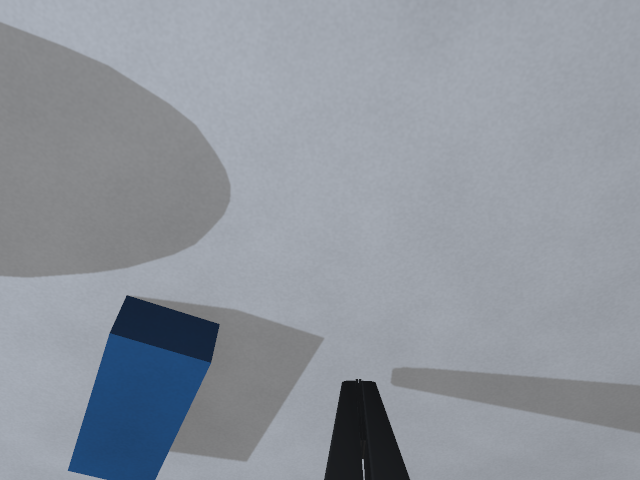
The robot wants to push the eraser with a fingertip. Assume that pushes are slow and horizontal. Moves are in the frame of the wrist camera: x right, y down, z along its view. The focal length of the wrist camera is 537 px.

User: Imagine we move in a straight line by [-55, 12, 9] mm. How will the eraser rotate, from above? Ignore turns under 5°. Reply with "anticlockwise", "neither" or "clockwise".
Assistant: clockwise

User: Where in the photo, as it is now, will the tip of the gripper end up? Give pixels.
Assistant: [142, 426]

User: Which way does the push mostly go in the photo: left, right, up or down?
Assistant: left

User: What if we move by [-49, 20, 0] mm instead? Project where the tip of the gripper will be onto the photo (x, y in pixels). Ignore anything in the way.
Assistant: [155, 473]
